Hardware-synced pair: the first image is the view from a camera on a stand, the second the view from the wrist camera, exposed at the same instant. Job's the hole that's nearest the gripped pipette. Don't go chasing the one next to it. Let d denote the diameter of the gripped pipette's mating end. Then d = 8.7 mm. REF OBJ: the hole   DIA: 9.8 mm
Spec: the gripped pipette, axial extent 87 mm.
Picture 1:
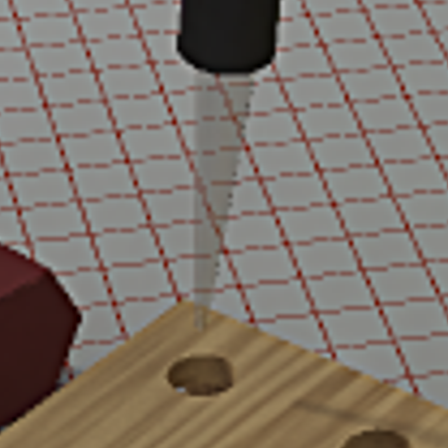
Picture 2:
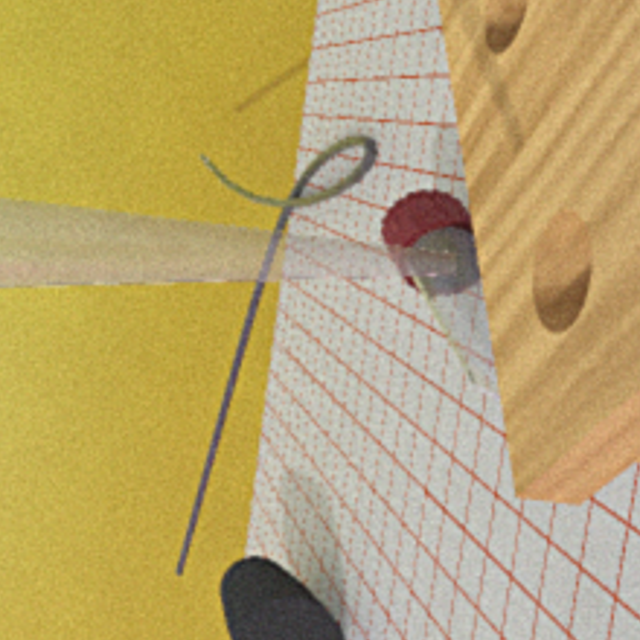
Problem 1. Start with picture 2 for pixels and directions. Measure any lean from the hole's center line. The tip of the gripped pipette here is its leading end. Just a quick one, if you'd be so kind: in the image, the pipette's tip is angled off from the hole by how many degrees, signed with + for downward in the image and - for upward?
-3.2°
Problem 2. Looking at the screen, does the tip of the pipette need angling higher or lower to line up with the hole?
Lower
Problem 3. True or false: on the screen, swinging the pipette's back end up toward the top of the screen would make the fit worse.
False
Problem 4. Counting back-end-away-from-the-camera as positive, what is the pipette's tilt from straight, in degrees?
5.7 degrees
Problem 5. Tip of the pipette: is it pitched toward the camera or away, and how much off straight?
Toward, 5.7°
